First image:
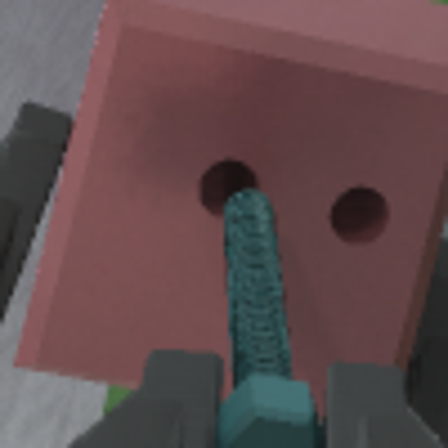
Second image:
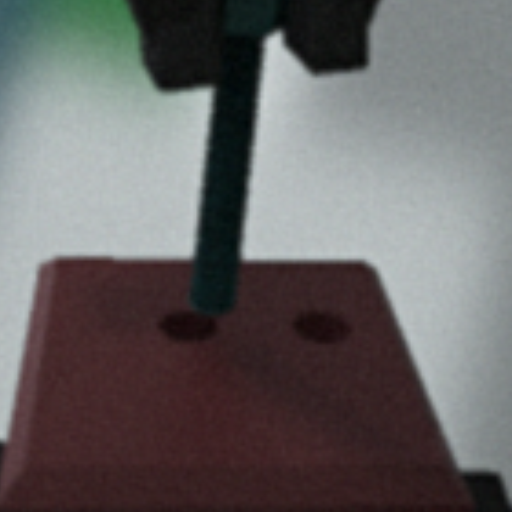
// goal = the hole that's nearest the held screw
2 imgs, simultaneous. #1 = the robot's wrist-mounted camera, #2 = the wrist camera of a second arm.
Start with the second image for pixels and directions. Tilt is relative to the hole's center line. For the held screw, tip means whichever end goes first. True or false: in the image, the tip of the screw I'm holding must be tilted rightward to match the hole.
True
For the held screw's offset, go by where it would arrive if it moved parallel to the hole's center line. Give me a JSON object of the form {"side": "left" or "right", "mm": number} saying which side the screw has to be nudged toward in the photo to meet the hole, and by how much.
{"side": "left", "mm": 2}
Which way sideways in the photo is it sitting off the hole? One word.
right
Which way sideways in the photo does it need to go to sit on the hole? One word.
left
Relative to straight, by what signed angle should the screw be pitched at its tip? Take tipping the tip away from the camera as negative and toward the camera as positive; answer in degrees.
+2.6°
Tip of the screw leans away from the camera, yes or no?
Yes
